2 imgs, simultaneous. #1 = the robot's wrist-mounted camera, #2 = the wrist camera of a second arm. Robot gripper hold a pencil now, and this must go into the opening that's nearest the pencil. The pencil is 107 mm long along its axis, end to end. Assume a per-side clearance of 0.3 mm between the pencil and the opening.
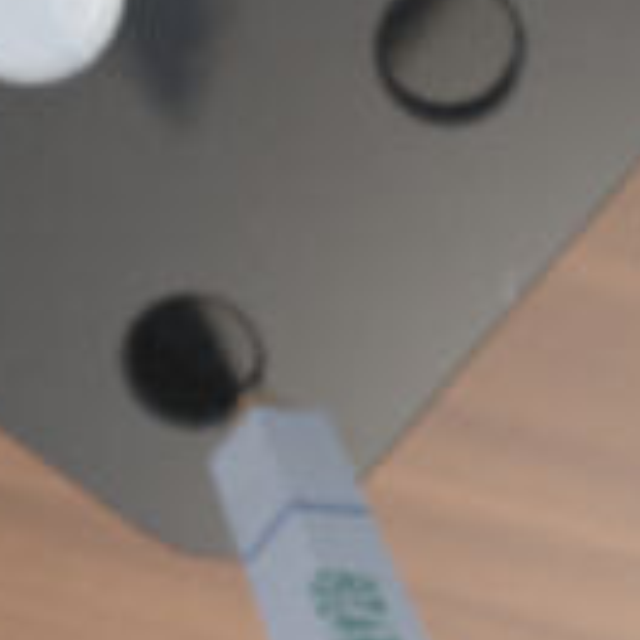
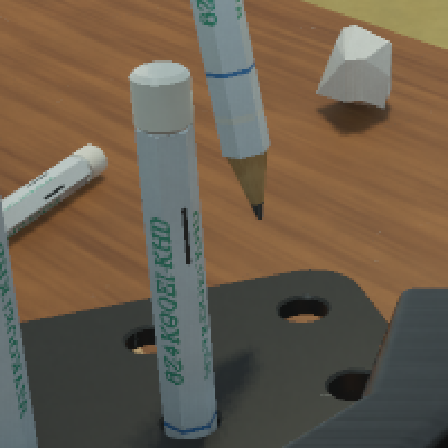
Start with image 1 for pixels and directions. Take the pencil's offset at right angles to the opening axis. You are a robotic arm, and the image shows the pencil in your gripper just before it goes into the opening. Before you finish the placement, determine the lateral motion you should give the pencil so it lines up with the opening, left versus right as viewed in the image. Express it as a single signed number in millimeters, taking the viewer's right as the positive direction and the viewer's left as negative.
-5.0 mm
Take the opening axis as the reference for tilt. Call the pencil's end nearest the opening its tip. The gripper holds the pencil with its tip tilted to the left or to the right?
The tip is tilted to the left.
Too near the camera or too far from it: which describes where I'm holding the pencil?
Too near the camera.
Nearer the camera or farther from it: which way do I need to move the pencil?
Farther from it.
